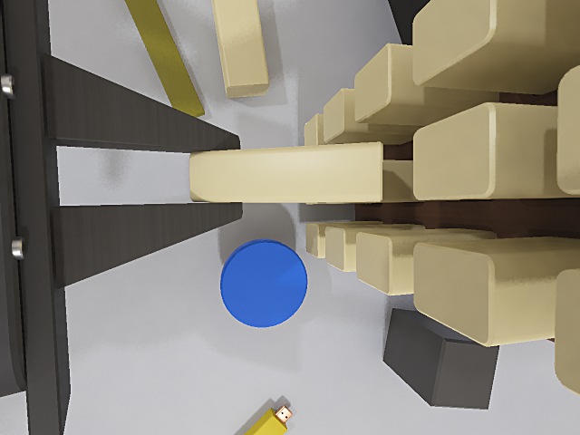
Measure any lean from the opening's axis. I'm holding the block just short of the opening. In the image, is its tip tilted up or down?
Up

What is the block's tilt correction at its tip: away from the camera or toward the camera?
The tip needs 28° away from the camera.

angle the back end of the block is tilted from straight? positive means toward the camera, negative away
-28°
